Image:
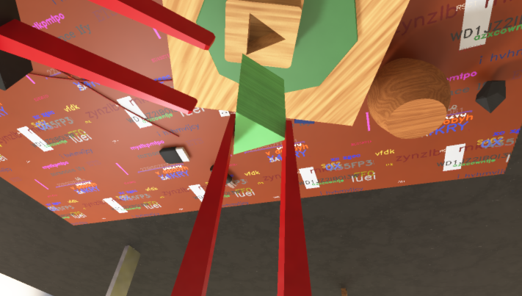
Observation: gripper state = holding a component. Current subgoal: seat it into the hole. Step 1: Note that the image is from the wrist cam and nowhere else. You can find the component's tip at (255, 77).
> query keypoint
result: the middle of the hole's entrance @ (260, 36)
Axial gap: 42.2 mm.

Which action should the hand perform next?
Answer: Swing the component's rear end 3° left, pivoting on its tip. Move the component 3.4 mm towards the camera. Then push it straight in.

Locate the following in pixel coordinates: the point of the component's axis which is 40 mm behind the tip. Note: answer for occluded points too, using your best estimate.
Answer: (252, 125)

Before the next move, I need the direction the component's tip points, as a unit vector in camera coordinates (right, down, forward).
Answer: [0.06, -0.76, 0.65]

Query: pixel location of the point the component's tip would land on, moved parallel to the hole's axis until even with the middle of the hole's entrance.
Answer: (260, 41)
